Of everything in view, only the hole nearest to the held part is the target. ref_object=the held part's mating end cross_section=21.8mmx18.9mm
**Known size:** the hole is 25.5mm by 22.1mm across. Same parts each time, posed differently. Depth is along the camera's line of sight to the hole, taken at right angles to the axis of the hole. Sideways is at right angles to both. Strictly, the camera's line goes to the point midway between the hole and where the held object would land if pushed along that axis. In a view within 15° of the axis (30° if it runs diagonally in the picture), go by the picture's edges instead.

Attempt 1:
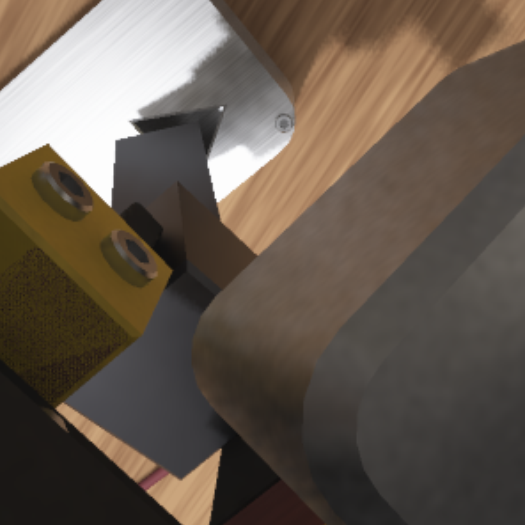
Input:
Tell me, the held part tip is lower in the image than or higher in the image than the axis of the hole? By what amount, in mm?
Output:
lower, 1.1 mm
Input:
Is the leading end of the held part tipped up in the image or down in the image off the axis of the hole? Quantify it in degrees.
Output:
up, 11°
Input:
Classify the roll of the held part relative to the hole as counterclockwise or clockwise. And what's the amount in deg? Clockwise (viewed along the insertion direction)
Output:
counterclockwise, 2°
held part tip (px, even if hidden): (163, 151)

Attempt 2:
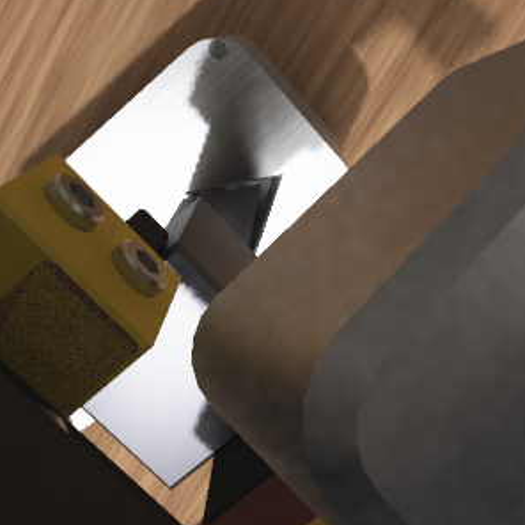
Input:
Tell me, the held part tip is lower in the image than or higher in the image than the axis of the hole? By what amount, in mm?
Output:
lower, 0.1 mm
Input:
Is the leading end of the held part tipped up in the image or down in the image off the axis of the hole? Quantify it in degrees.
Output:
0°
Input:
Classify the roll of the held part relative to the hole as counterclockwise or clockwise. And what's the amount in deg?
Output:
0°
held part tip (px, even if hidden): (227, 212)

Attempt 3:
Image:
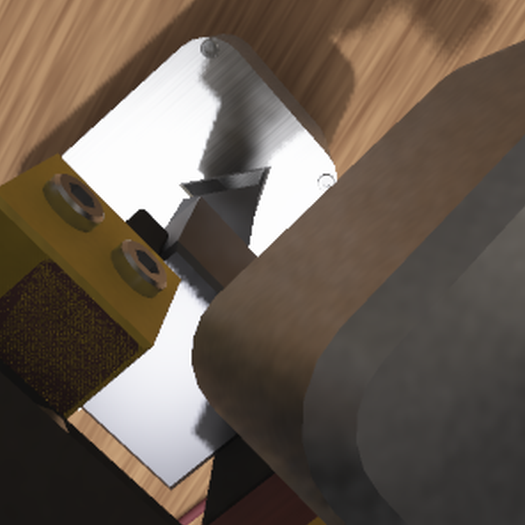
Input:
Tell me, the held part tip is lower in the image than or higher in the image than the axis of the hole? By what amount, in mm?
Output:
0.0 mm
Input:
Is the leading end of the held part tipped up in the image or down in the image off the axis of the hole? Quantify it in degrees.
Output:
0°
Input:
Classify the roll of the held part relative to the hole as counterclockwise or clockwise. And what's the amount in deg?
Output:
0°
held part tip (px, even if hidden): (227, 212)

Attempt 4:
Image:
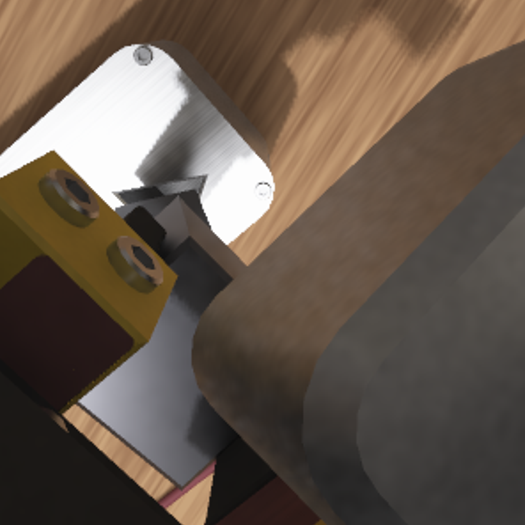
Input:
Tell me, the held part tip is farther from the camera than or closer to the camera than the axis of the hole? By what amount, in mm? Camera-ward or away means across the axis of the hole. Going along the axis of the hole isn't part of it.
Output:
closer, 0.6 mm
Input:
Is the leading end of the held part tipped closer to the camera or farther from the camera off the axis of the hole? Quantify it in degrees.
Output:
farther, 4°
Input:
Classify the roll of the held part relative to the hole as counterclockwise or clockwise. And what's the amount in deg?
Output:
counterclockwise, 1°
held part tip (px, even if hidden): (161, 219)

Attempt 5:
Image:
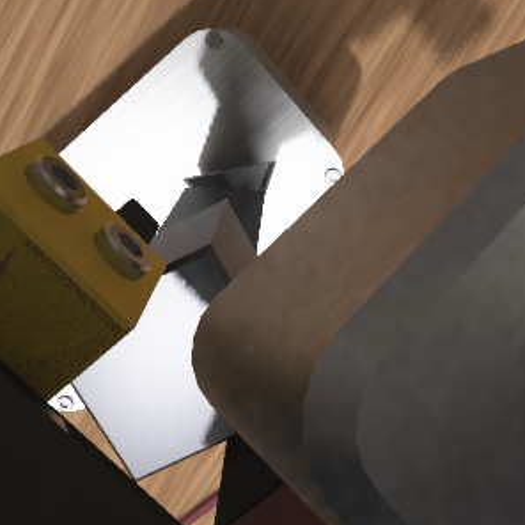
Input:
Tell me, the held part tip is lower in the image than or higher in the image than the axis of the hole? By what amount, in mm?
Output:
lower, 1.8 mm
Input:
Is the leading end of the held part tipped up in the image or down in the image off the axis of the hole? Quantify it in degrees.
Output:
0°
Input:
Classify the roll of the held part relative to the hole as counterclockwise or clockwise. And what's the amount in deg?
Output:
clockwise, 14°
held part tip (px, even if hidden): (225, 210)

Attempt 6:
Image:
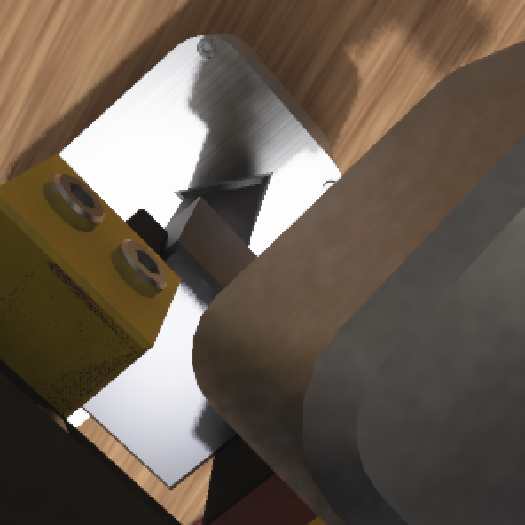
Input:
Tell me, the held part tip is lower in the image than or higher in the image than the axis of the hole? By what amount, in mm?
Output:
lower, 0.6 mm
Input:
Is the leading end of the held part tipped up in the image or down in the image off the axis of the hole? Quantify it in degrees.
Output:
0°
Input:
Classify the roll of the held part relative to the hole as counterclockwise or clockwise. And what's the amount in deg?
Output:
0°
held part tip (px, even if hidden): (227, 212)
